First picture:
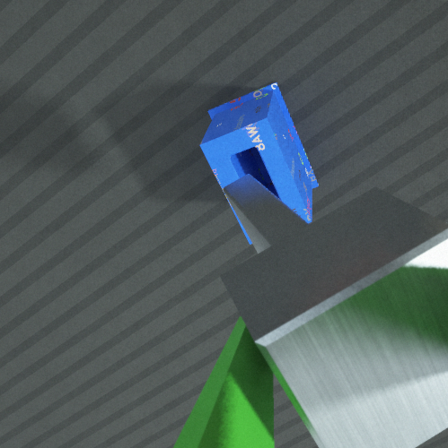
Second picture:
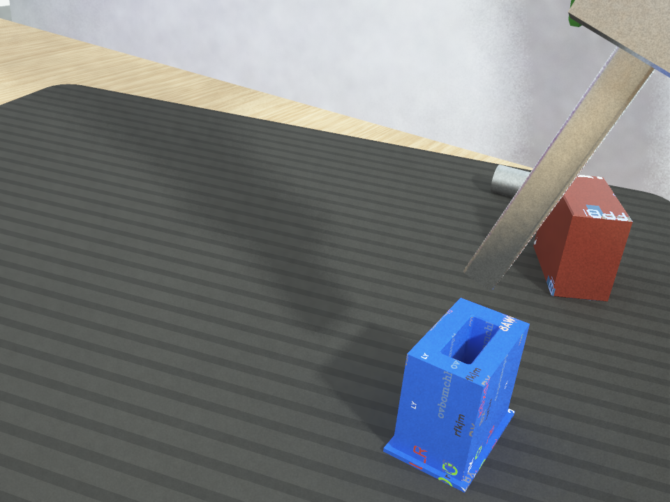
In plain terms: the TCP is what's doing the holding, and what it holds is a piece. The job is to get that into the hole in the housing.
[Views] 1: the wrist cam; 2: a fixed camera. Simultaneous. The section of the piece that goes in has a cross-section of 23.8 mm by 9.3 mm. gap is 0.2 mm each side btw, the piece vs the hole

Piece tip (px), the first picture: (254, 215)
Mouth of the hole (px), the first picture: (257, 184)
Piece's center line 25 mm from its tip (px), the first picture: (275, 238)
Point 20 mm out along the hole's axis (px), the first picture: (252, 208)
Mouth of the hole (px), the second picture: (471, 338)
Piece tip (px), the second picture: (490, 264)
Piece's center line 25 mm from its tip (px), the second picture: (538, 196)
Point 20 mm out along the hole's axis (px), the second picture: (482, 281)
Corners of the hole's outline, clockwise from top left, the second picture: (471, 314), (500, 325), (470, 364), (439, 351)
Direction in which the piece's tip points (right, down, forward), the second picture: [-0.38, 0.72, 0.58]
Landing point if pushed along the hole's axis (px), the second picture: (474, 339)
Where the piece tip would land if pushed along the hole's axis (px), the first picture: (261, 183)

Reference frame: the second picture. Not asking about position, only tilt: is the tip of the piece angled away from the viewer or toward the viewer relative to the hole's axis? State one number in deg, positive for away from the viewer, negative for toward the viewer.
4

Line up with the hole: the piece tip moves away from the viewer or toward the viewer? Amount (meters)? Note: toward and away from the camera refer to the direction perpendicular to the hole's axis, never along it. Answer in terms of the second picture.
0.0004 m away

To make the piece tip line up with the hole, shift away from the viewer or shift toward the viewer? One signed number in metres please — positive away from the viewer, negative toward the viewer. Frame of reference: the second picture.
0.0004

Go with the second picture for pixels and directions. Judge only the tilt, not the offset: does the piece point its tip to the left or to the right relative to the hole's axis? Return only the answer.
Left

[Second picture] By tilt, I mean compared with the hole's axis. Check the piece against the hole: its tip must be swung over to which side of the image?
Right

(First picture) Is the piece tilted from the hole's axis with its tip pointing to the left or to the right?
Left

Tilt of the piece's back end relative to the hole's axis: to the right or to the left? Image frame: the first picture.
Right
